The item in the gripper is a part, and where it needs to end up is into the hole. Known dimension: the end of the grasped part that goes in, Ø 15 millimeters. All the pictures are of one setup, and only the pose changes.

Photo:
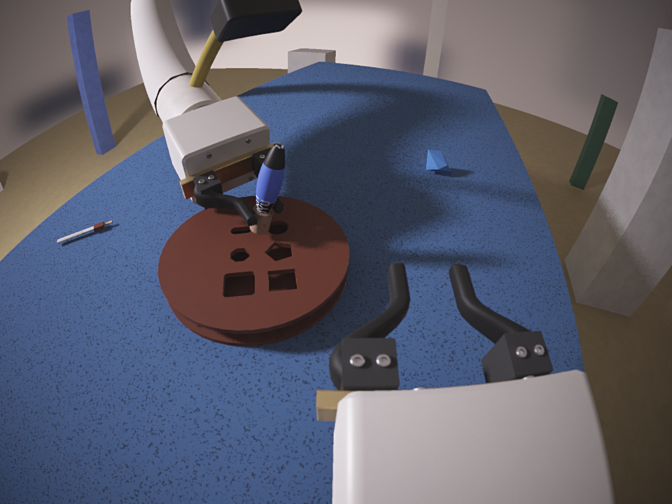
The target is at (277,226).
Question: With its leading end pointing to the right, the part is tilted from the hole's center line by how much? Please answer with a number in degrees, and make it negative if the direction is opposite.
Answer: -16

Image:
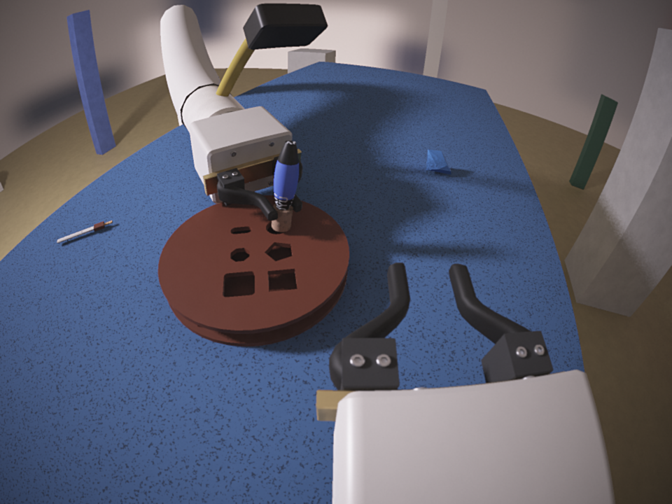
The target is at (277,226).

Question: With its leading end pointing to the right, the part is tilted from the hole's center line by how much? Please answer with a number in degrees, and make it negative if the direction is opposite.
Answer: -8

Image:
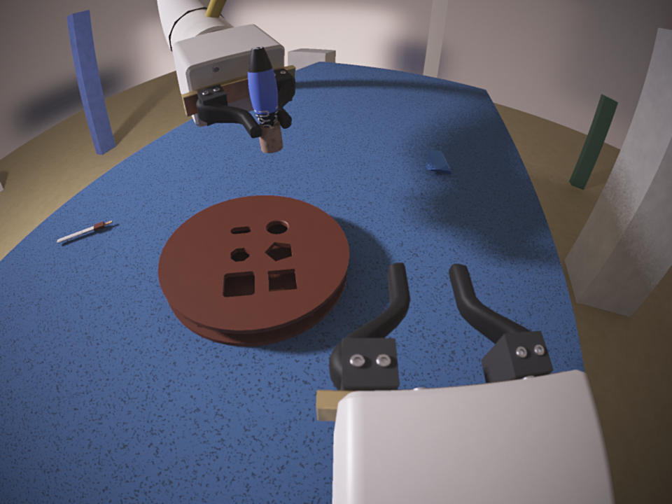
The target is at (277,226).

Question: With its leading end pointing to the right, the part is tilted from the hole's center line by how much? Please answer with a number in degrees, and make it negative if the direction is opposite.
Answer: 5

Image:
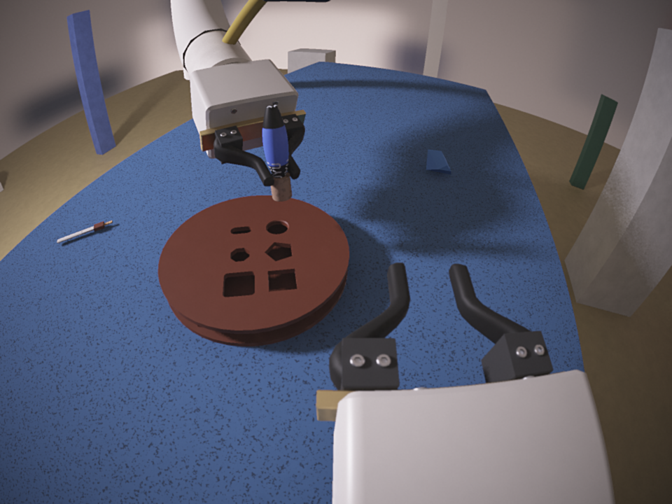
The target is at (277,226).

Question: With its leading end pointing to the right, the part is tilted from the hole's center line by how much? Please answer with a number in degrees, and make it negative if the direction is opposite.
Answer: 4

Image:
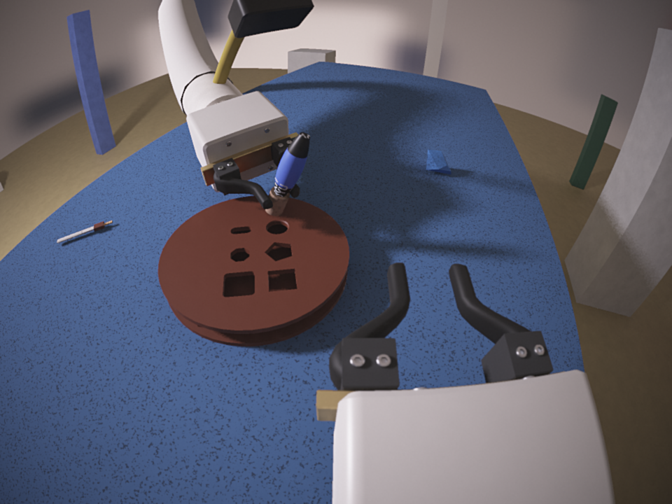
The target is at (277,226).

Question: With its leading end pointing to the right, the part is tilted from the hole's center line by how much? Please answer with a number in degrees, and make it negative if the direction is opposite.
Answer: -20

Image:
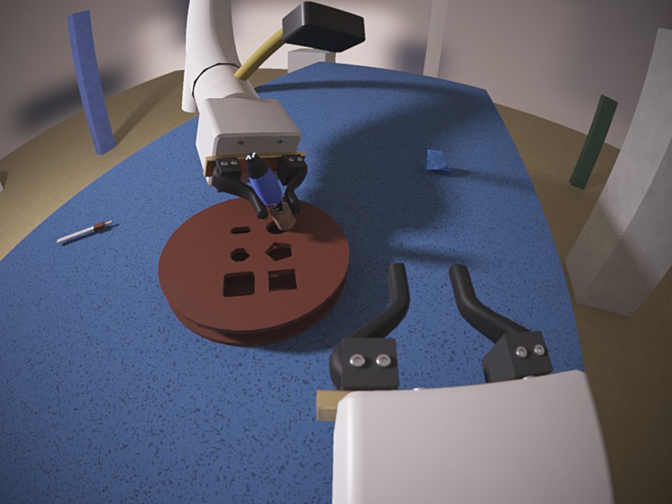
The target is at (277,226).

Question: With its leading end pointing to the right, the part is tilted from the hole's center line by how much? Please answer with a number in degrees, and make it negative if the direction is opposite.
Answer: 19

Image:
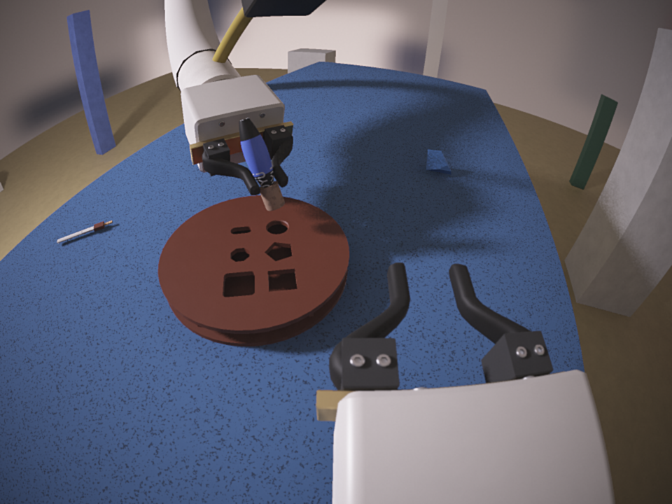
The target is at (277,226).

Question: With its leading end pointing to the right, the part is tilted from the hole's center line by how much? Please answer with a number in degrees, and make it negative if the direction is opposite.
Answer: 16

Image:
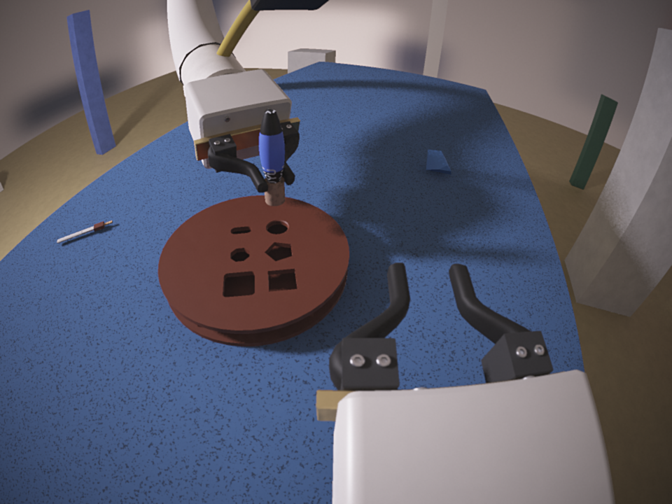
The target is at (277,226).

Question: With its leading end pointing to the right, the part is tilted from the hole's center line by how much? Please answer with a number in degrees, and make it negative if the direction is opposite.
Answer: 0
